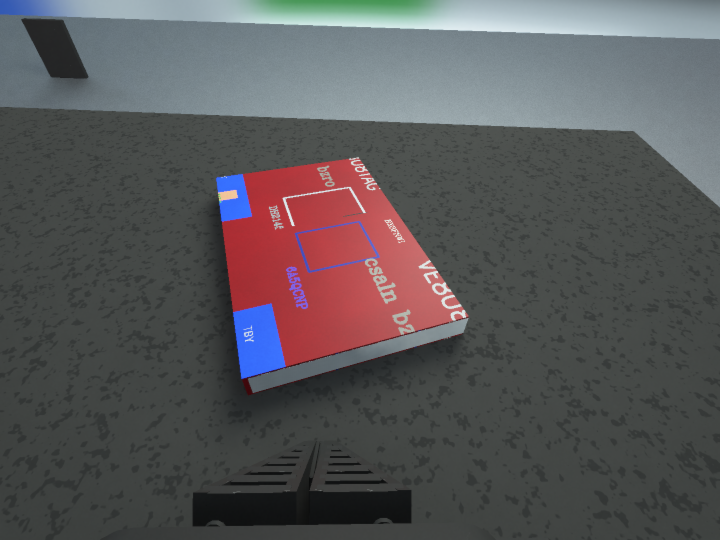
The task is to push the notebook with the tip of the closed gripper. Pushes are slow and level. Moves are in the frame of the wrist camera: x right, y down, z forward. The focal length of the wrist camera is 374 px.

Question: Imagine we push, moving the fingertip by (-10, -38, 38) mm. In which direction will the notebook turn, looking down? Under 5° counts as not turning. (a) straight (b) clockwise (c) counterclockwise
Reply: a
